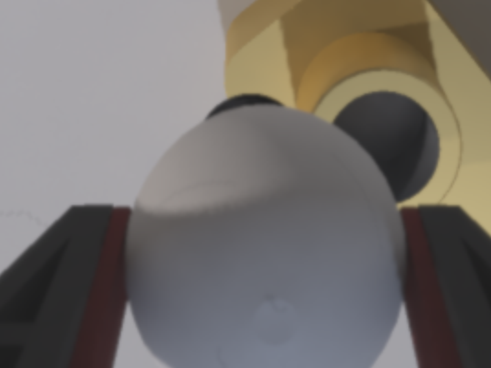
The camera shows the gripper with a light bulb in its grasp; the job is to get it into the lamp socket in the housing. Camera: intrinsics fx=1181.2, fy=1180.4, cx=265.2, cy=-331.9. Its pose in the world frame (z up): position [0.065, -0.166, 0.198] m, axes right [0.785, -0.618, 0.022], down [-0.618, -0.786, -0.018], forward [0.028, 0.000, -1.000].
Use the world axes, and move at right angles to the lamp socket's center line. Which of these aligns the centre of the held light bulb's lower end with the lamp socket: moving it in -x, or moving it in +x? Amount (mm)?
11 mm +x
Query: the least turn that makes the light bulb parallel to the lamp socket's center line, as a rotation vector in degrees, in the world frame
[1, -4, 0]
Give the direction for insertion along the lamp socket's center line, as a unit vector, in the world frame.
[0.00, 0.00, -1.00]
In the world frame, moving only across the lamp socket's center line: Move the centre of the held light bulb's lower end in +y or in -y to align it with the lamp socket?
-y
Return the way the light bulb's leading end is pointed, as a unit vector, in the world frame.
[-0.06, -0.01, -1.00]
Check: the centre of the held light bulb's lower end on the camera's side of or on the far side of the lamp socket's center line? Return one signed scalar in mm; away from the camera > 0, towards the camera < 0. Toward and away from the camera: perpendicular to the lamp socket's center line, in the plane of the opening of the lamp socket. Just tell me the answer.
-7
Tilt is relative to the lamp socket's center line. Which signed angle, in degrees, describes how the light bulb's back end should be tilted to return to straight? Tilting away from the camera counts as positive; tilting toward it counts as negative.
+2°
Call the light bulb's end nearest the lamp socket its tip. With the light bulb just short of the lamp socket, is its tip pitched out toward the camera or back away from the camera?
Back away from the camera
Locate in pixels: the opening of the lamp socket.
[383, 148]
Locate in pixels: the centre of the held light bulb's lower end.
[250, 148]
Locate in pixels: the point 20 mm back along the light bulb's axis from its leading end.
[259, 212]
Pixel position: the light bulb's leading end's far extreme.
[259, 203]
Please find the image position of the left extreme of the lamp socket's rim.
[326, 158]
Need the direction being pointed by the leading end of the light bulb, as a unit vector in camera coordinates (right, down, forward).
[-0.06, 0.07, 1.00]
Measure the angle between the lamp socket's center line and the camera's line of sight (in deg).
22
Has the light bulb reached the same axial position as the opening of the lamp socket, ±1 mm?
no
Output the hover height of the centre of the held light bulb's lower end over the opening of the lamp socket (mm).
9
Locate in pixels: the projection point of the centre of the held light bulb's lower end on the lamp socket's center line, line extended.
[392, 177]
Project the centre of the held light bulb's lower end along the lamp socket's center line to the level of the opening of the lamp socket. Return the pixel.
[249, 120]
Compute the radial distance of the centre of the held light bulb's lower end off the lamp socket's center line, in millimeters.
18
